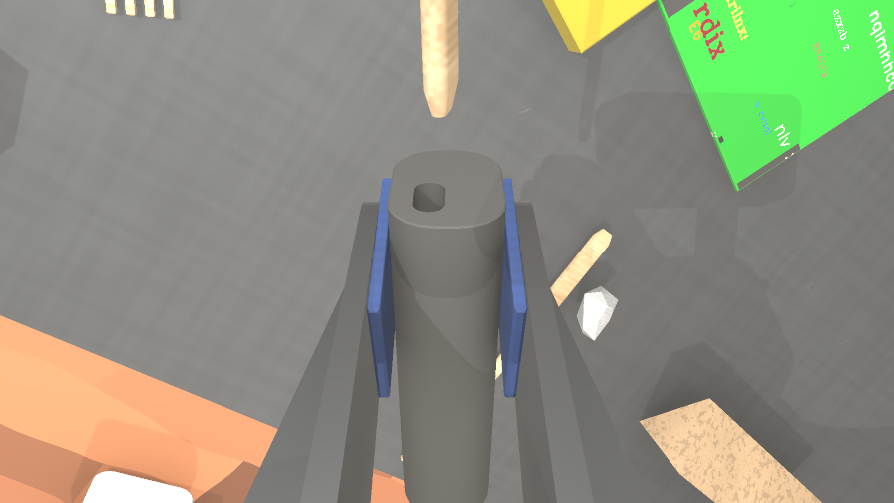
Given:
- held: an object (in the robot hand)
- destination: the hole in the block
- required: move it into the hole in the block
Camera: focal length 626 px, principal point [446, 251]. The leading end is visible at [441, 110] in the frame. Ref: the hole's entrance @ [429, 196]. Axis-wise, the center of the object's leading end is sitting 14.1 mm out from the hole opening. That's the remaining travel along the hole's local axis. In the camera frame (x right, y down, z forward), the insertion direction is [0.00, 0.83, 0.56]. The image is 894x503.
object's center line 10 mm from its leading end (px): [440, 41]
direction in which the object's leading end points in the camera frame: [0.02, 0.83, 0.56]
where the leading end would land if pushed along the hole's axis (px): [442, 195]
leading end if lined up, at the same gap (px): [427, 111]
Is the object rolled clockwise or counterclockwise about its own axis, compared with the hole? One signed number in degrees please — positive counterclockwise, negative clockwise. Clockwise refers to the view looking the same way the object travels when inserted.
-16
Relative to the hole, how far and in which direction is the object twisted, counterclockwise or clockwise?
It's twisted 16° clockwise.
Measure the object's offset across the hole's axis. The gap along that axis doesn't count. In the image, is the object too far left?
No
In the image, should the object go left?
Yes
